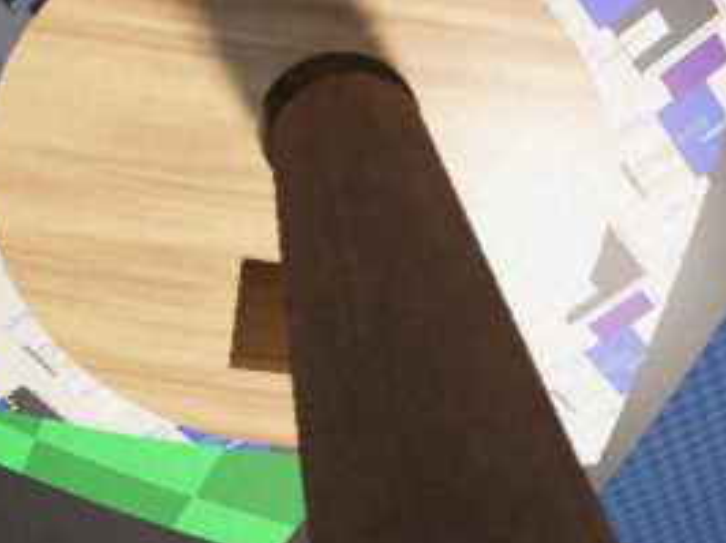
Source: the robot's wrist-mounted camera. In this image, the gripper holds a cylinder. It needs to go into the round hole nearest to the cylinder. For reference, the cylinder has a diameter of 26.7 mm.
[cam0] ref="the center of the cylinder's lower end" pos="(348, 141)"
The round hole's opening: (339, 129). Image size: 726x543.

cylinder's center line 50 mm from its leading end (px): (396, 323)
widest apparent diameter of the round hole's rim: 166 px
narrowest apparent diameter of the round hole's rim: 149 px
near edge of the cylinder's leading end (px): (342, 78)
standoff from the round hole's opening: 1.0 mm
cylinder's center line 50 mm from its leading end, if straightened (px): (368, 319)
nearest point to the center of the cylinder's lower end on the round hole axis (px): (340, 131)
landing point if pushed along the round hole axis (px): (348, 138)

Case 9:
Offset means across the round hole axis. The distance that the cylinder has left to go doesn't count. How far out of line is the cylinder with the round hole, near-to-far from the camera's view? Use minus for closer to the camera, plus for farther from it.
+1.9 mm

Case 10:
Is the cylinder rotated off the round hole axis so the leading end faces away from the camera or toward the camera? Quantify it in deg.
toward, 1.5 deg

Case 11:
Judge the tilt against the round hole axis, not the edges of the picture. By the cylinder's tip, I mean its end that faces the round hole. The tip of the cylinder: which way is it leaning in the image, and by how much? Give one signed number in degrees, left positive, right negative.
3.8°

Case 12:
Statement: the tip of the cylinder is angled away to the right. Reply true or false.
false
